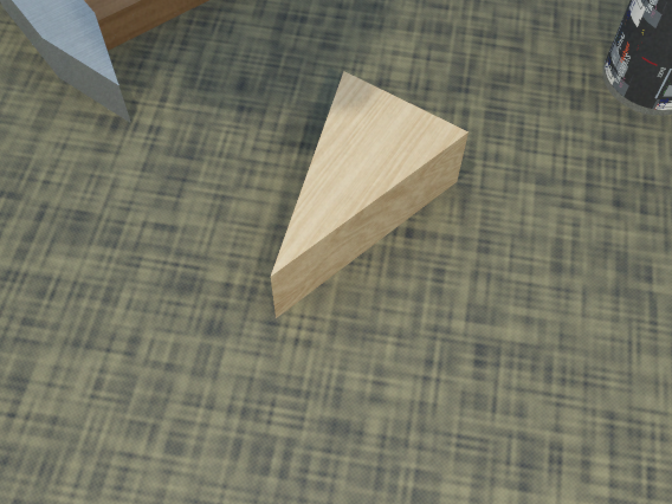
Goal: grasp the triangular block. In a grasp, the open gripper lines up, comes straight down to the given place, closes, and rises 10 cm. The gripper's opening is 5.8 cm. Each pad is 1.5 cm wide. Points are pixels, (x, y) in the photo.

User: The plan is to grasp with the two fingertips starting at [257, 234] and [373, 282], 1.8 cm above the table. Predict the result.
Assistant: It's held firmly, and lifts cleanly.
